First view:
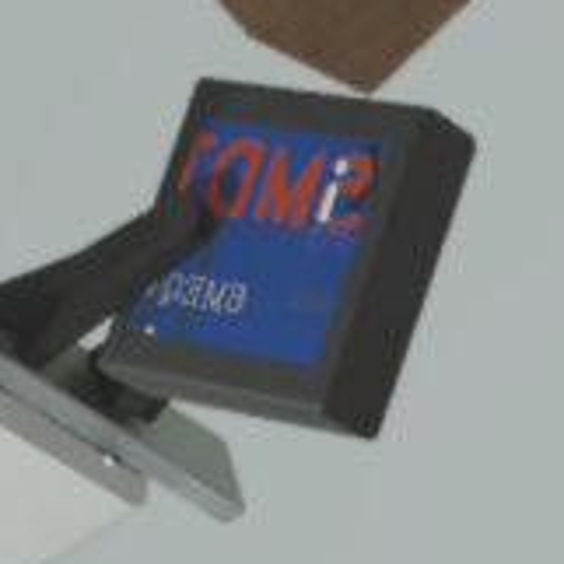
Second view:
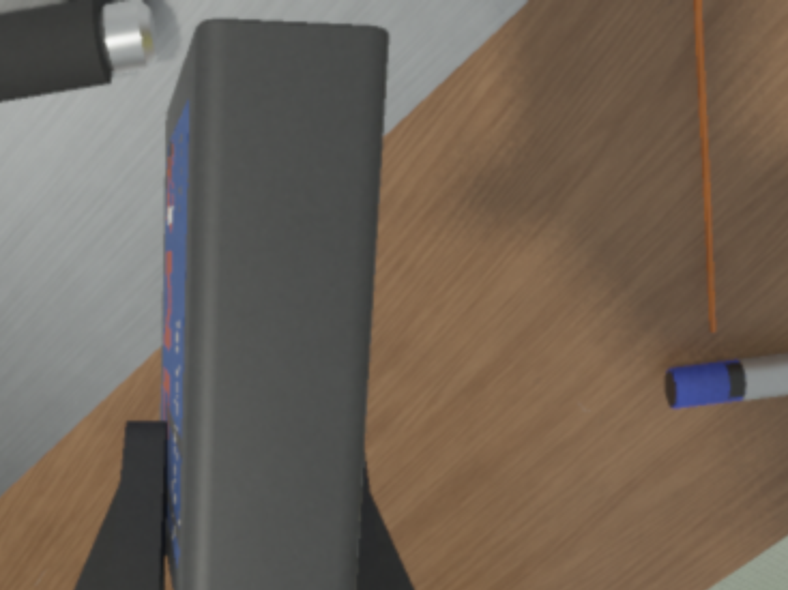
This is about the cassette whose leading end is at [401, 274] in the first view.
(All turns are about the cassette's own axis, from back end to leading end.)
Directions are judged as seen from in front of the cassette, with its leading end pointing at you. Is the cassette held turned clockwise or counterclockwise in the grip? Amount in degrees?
Counterclockwise, 5°
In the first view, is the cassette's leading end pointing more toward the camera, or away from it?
Toward
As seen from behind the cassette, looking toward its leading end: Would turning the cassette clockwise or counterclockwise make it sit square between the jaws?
Counterclockwise
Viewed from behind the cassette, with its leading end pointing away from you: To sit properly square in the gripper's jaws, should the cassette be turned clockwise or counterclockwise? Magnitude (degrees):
Counterclockwise, 5°
